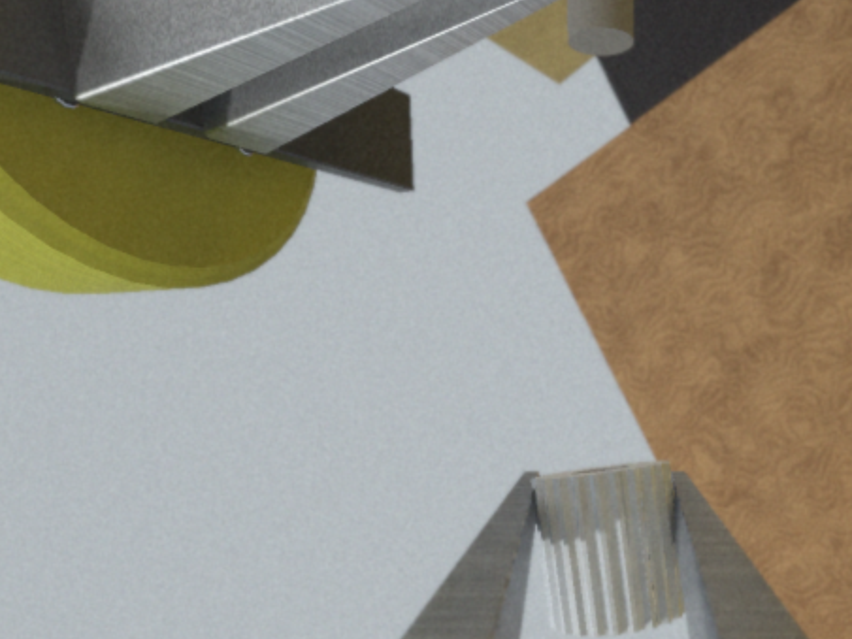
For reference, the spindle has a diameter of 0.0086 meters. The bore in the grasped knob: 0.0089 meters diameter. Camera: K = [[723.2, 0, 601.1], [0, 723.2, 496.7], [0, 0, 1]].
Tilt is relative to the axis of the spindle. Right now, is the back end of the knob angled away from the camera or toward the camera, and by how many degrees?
Toward the camera, 6 degrees

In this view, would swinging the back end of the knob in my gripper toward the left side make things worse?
No

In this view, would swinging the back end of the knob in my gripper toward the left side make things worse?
No

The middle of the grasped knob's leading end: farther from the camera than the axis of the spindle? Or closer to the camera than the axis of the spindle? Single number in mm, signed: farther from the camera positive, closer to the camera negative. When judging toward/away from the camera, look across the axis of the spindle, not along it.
4.3

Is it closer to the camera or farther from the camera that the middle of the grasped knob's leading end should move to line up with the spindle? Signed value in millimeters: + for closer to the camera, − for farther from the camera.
4.3

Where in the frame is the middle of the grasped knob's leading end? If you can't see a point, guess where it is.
(600, 469)

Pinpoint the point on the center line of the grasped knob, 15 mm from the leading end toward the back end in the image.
(612, 566)

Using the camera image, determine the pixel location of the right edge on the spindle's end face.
(633, 42)

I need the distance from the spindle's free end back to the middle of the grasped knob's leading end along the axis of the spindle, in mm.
57.2

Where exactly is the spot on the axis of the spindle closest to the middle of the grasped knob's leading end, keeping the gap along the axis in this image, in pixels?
(601, 474)

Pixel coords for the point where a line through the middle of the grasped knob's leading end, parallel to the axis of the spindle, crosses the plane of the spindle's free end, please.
(599, 55)

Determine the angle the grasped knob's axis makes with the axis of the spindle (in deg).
9
